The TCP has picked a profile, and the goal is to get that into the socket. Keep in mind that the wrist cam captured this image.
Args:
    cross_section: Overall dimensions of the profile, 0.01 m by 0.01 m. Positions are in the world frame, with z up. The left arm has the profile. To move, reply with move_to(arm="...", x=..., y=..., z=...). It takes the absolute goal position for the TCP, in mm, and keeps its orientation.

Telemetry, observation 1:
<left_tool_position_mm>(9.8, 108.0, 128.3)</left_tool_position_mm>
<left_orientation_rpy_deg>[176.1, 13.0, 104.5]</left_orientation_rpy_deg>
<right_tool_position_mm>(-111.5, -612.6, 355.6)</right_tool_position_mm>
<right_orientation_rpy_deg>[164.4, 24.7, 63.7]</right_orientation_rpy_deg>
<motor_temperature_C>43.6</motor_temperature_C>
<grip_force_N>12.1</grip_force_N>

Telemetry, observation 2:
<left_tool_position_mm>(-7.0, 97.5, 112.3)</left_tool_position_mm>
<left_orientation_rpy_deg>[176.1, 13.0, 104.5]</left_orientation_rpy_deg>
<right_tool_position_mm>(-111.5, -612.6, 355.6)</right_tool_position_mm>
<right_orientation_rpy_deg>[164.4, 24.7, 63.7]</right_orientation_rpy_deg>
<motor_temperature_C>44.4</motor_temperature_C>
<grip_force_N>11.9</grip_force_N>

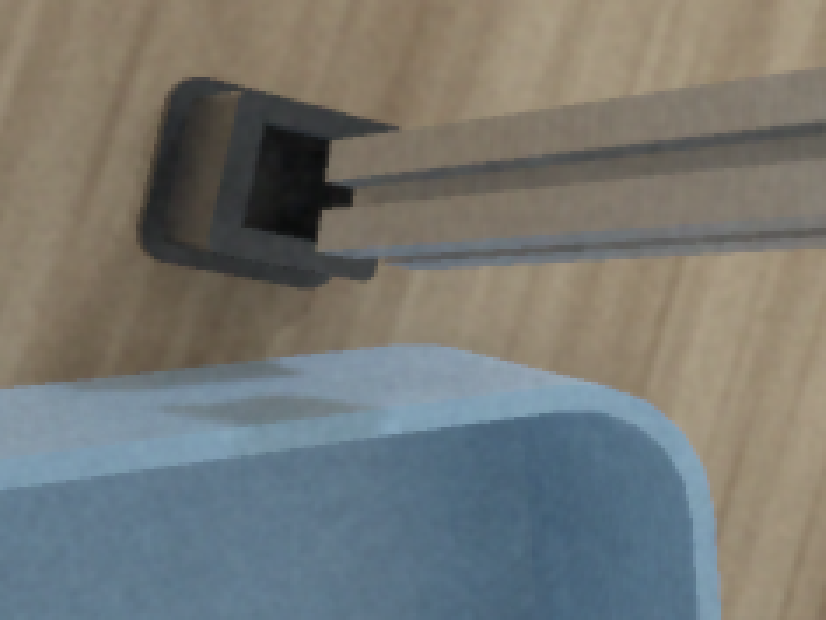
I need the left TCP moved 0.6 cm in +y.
move_to(arm="left", x=-7.0, y=103.5, z=112.3)
